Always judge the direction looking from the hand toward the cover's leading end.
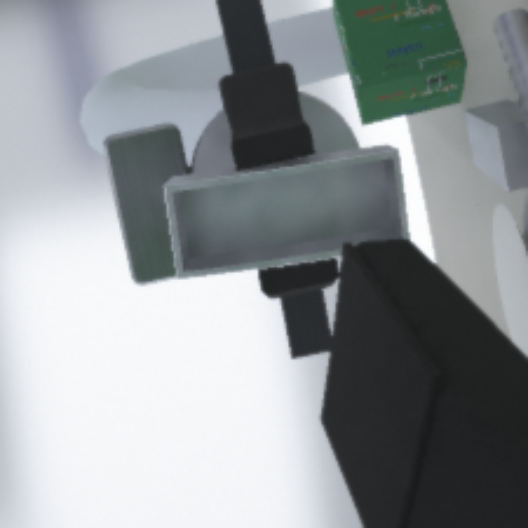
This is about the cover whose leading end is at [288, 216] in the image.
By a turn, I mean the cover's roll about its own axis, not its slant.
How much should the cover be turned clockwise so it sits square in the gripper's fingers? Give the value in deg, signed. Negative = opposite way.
+4

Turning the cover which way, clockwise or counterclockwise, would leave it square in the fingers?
Clockwise
